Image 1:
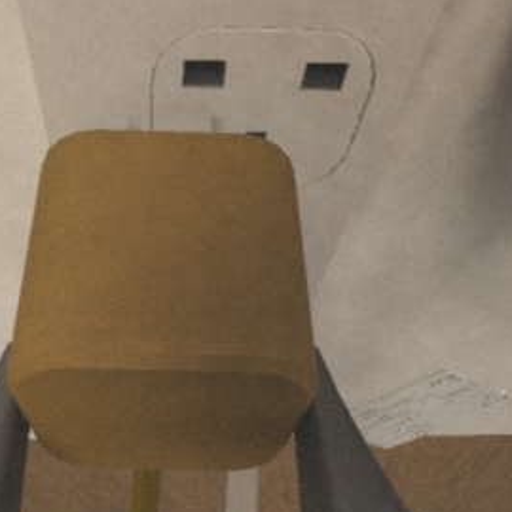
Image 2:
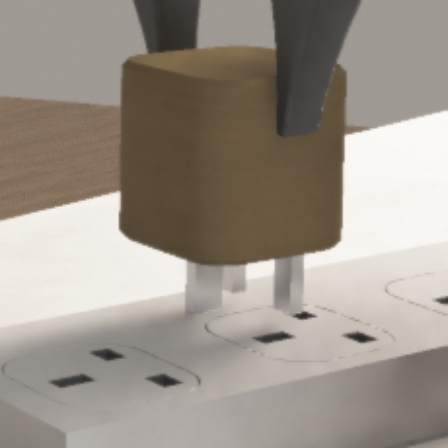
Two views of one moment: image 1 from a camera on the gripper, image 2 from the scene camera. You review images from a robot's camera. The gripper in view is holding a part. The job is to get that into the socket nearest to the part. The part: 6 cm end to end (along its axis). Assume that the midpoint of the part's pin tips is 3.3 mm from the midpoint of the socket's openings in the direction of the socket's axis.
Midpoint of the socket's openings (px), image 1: (255, 120)
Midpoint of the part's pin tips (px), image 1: (169, 162)
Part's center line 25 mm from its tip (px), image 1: (166, 257)
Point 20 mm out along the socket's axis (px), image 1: (262, 196)
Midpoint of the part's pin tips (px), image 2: (228, 306)
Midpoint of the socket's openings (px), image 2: (298, 332)
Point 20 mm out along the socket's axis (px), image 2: (300, 250)
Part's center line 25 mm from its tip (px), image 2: (230, 205)
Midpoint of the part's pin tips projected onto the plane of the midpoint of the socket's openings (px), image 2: (228, 319)
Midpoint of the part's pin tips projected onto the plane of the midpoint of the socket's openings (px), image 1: (169, 150)
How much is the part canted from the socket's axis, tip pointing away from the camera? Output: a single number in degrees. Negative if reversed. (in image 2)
-1
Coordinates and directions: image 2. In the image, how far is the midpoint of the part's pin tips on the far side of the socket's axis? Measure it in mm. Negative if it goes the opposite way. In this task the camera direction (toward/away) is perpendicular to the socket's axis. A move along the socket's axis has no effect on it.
8.3
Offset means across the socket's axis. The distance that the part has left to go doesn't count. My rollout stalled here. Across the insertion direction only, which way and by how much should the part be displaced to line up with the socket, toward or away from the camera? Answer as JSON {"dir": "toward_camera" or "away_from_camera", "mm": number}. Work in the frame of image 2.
{"dir": "toward_camera", "mm": 8.3}
